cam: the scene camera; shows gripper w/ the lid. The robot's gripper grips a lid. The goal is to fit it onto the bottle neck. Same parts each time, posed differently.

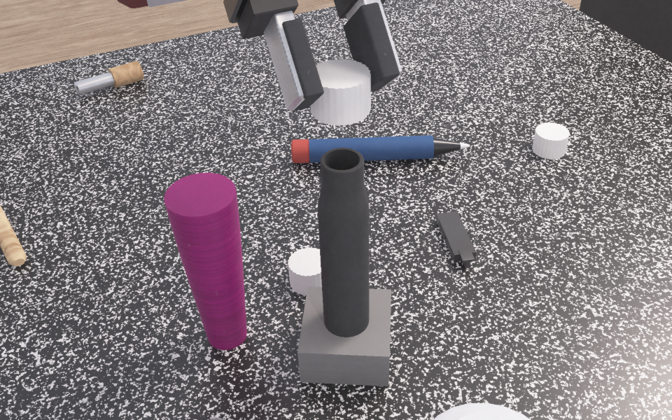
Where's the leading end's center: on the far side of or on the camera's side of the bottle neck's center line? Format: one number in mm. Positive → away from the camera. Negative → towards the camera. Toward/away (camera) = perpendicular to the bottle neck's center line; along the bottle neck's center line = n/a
0.0
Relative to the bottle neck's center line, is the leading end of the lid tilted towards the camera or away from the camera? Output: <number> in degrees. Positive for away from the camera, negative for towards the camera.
0
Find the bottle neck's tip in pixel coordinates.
(342,159)
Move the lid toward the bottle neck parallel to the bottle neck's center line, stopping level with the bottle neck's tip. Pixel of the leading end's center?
(342,159)
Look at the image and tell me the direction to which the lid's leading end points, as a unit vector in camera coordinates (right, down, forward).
[0.02, 0.77, 0.63]
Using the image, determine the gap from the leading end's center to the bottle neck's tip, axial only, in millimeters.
24.4 mm

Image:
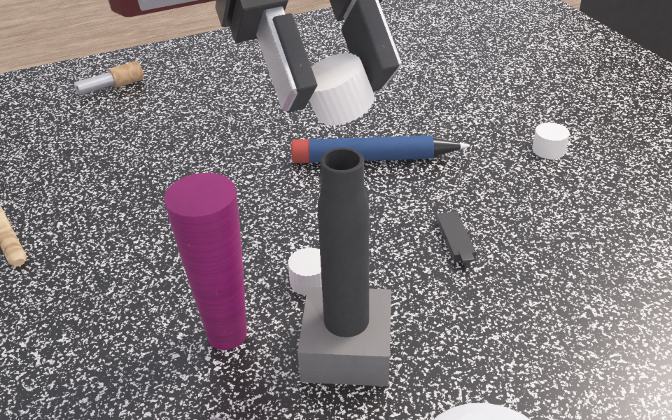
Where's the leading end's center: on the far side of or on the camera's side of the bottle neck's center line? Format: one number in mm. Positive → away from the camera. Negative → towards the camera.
-5.4
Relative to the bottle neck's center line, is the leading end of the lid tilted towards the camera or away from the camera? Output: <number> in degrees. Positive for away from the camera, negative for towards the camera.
3
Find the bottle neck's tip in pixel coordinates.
(342,159)
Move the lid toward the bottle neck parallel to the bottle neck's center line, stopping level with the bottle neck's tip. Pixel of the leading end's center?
(346,167)
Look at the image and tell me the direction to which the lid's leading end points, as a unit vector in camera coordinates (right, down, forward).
[0.34, 0.70, 0.63]
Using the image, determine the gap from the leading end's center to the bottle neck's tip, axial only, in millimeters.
29.3 mm

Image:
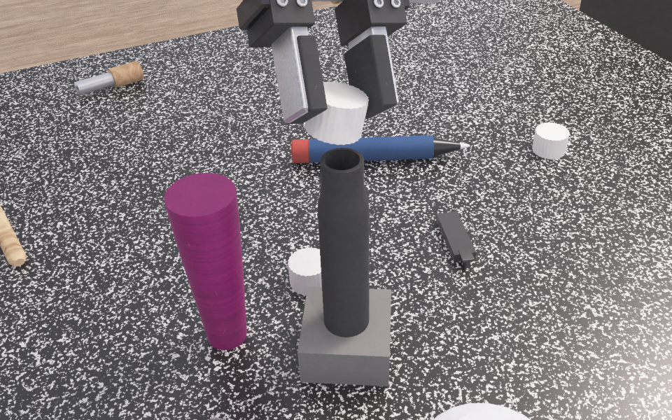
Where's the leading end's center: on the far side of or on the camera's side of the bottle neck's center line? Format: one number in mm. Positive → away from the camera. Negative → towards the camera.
2.8
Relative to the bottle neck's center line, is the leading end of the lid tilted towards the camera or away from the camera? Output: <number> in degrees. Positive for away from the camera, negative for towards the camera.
-5
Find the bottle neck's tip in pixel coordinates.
(342,159)
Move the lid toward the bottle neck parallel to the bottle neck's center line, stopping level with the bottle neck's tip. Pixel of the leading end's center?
(333,156)
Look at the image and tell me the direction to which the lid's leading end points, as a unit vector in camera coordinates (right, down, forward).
[-0.17, 0.81, 0.55]
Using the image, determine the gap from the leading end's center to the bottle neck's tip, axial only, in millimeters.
13.0 mm

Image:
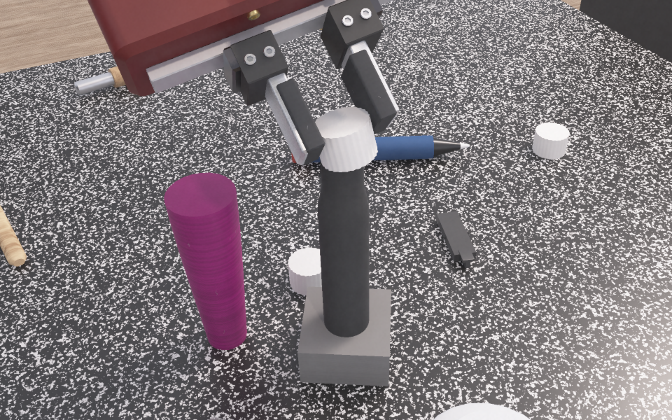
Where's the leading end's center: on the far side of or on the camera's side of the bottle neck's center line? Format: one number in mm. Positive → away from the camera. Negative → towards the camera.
-3.5
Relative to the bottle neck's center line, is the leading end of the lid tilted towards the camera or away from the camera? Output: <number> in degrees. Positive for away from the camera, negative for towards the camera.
-3
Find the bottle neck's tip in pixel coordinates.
(342,159)
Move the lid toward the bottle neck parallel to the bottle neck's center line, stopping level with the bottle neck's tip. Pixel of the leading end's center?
(349,164)
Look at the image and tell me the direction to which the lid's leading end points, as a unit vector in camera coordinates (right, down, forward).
[0.22, 0.78, 0.58]
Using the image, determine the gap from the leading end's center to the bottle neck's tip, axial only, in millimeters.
4.5 mm

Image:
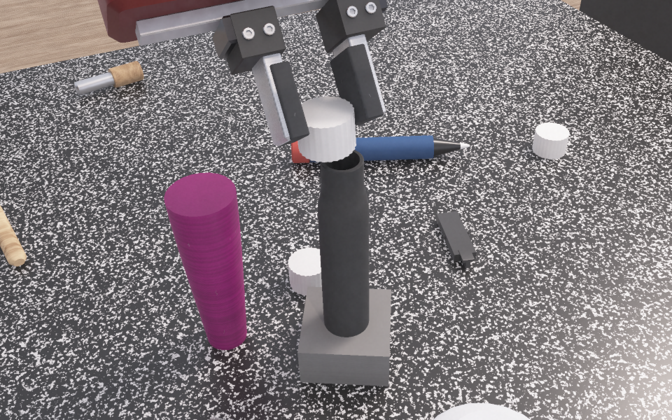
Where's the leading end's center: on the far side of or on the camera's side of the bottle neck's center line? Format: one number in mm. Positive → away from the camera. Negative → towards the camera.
-1.9
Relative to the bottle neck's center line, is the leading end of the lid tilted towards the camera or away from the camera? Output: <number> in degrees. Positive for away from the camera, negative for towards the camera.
1
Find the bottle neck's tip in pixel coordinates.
(342,159)
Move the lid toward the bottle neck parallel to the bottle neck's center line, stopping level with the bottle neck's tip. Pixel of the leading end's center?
(328,162)
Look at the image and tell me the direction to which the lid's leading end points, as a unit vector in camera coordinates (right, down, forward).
[0.06, 0.76, 0.64]
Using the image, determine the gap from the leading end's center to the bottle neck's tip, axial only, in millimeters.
8.8 mm
